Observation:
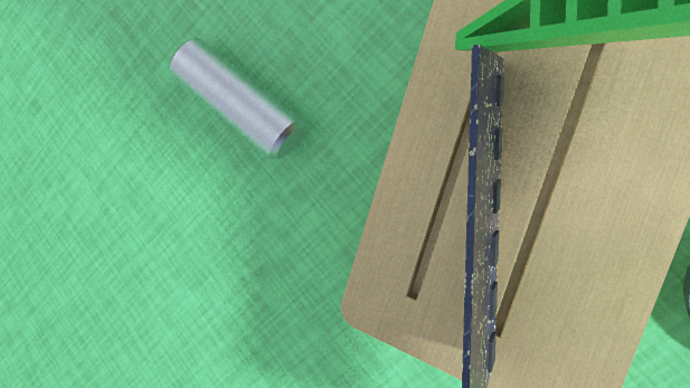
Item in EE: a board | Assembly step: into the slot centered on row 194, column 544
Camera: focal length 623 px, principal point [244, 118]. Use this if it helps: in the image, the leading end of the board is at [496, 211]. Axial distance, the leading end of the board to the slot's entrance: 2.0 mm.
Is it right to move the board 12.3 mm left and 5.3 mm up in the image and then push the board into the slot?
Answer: No. That move goes the wrong way. Twist the board 16° clockwise, as seen from its back end. Shift the board 12.3 mm right and 5.3 mm up in the image. Then slide it straight in.
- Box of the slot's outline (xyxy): [491, 43, 603, 335]
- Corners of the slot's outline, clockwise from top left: [592, 43], [603, 46], [500, 335], [491, 330]
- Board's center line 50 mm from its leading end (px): [471, 247]
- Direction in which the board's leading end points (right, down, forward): [0.47, -0.03, 0.88]
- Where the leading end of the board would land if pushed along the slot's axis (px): [497, 209]
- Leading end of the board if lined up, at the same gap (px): [544, 195]
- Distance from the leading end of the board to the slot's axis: 13.4 mm
